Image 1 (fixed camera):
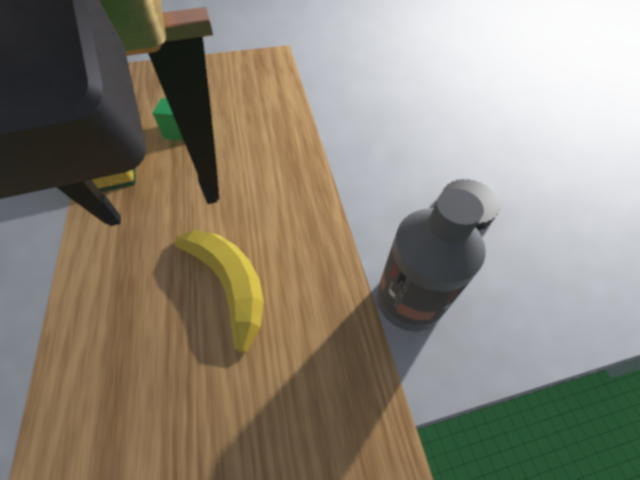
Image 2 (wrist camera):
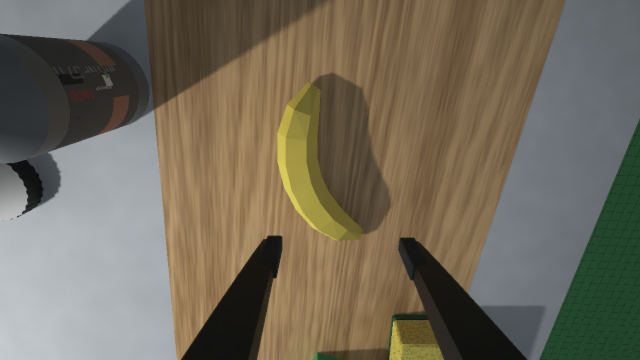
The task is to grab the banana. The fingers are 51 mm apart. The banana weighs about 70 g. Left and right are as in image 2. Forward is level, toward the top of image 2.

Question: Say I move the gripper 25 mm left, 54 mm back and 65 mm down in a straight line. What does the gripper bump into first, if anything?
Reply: Nothing
